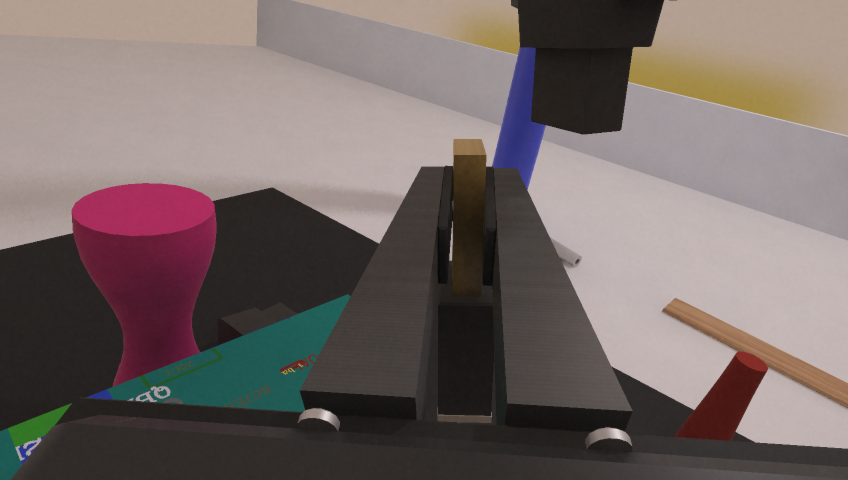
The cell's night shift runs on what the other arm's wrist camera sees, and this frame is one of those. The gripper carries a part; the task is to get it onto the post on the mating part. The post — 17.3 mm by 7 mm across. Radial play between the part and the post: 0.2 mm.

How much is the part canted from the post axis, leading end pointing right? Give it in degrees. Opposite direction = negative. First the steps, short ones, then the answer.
Leading end at [573, 125]
20 mm back along its center line: [582, 39]
If it were straight, that would be at [582, 39]
The difference has a component of 0.4 px left
At about 4.45 px/mm, that's 0.4 / 4.45 = 0.1 mm
Its rear end leans asin(0.1 / 20) = 0° that way
=> 0

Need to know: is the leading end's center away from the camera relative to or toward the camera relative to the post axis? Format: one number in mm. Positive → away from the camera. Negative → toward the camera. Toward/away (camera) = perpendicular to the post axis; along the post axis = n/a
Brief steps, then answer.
Leading end at [573, 125], post at [468, 146]
Gap along the axis ≈ 2.5 mm
Pushed straight on, it lands at [572, 135]
Its miss has a component of 13.3 px away from the camera
Scale that way ≈ 0.83 px/mm
Offset = 13.3 / 0.83 = 16.0 mm
=> +16.0

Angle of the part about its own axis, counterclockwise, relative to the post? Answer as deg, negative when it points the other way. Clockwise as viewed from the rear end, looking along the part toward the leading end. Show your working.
Across its leading end, its midline runs from [554, 127] to [591, 124]
Matched to the post, that would run from [550, 126] to [596, 125]
So it's rolled about 24° counterclockwise
=> +24

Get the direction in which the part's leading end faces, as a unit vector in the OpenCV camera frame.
[0.02, 0.92, 0.39]

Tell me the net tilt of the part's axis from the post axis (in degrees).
0
